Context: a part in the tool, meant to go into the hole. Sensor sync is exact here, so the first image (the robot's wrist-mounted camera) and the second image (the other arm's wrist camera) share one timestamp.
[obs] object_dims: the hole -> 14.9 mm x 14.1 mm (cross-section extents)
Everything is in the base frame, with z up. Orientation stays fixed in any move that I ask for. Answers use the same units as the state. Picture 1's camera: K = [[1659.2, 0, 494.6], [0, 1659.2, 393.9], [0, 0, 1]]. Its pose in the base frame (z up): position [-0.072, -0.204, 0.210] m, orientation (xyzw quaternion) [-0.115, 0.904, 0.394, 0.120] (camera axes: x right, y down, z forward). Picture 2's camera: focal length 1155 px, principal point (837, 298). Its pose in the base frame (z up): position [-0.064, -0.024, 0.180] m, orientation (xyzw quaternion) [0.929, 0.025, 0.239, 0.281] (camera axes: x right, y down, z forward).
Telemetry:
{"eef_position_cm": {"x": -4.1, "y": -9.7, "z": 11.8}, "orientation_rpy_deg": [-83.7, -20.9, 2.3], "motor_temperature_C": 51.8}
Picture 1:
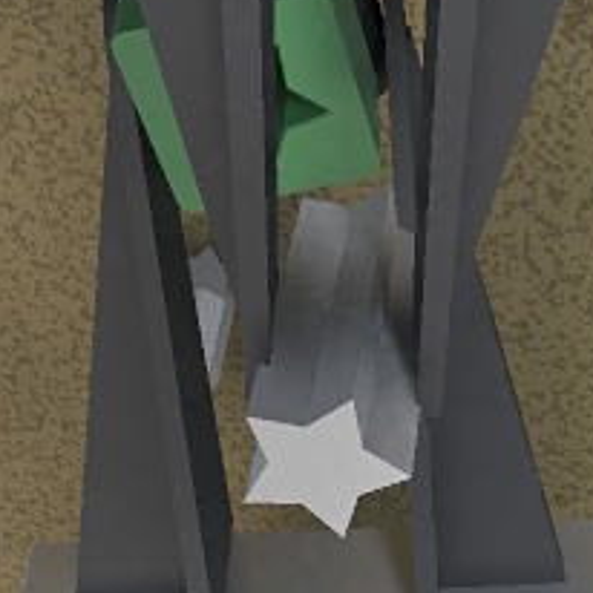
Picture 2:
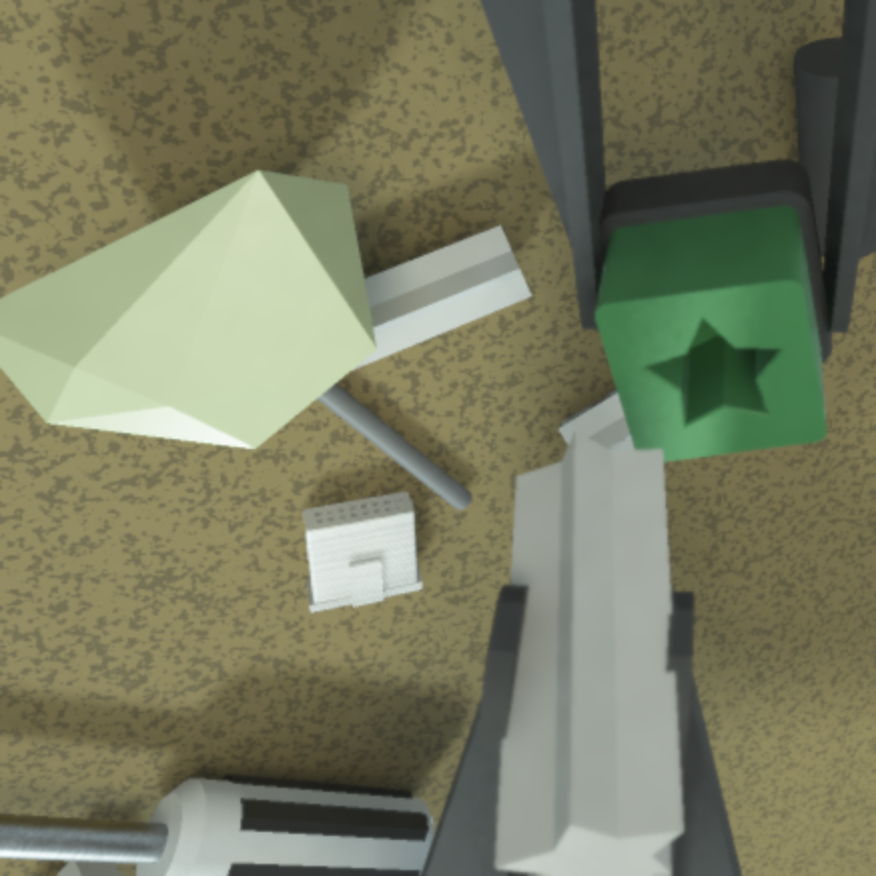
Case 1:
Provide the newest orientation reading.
[-83.7, -20.9, 2.3]

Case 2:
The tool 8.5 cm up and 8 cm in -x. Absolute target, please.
{"x": -12.1, "y": -9.7, "z": 20.3}
